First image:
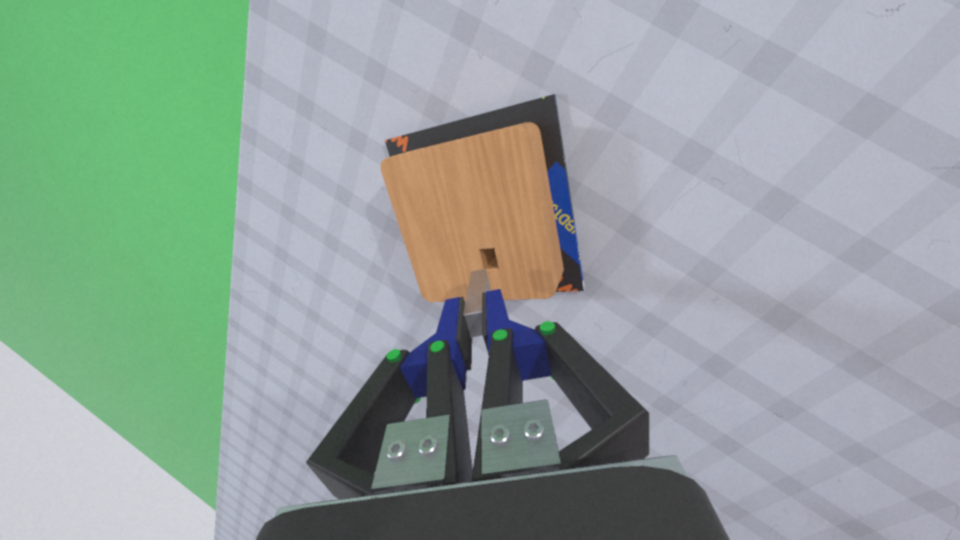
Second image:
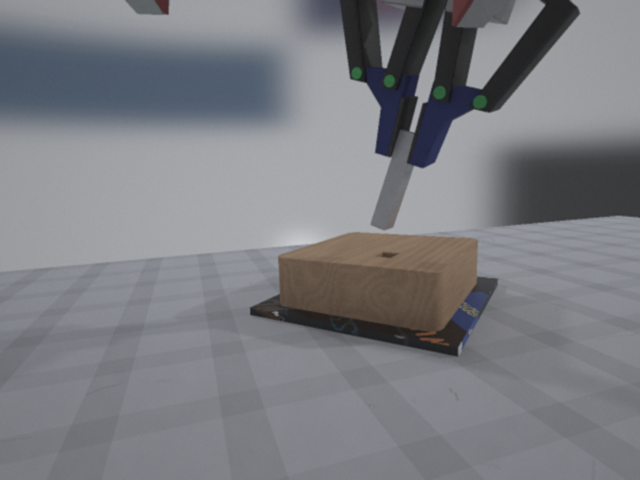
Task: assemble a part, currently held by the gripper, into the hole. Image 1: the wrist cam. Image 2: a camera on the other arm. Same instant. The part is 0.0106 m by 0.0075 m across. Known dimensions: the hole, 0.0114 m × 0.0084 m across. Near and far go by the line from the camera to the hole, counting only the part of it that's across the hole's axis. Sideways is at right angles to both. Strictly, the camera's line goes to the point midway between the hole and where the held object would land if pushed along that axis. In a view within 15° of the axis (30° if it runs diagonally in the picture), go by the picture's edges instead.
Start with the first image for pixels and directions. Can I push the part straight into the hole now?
No. Swing the part's tail end 12° left and 15° to the far side, pivoting on its tip. Move the part 3 mm left and 3 mm to the near side. Then slide it straight in.
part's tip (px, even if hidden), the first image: (480, 279)
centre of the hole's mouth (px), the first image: (488, 259)
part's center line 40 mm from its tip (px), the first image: (476, 320)
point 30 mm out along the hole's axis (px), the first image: (466, 286)
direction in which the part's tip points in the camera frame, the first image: [0.04, -0.34, 0.94]
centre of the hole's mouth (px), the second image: (386, 254)
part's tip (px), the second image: (381, 226)
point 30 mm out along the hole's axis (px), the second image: (385, 191)
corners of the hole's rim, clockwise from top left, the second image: (373, 256), (382, 251), (398, 253), (390, 257)
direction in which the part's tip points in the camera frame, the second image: [-0.26, 0.91, 0.31]
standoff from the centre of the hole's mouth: 14 mm
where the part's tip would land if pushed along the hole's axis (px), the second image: (381, 256)
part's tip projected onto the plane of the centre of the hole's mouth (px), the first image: (490, 267)

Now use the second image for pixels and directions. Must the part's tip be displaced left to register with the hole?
no
